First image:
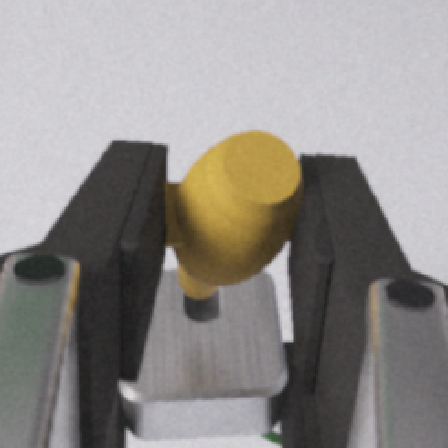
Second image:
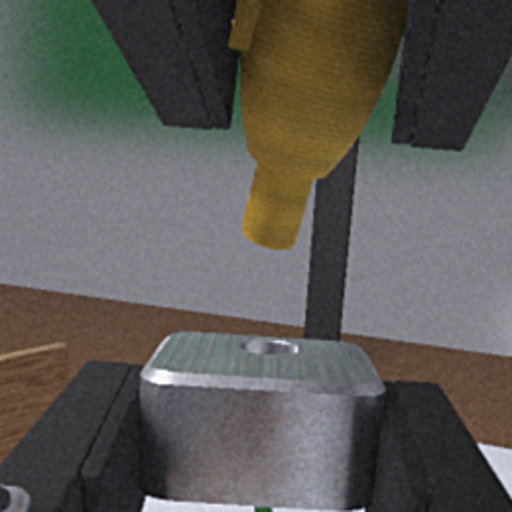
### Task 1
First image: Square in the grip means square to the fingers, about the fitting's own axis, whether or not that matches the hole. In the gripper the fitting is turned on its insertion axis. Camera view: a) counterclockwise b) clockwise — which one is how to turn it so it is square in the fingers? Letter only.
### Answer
b
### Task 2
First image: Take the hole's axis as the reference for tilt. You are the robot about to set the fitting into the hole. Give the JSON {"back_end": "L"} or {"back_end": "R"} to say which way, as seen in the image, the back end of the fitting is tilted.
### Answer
{"back_end": "R"}
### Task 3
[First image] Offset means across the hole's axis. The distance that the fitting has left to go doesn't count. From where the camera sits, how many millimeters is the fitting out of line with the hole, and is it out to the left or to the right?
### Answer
1 mm, to the left
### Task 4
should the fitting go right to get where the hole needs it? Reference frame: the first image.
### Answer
yes
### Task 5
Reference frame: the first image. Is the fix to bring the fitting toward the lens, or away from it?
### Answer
Away from the lens, 5 mm.
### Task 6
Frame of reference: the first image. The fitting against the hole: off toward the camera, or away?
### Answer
toward the camera
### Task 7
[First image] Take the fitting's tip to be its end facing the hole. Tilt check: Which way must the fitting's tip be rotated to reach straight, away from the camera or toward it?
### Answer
The tip must be rotated 17.3° toward the camera.
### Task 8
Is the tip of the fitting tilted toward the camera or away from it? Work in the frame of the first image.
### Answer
away
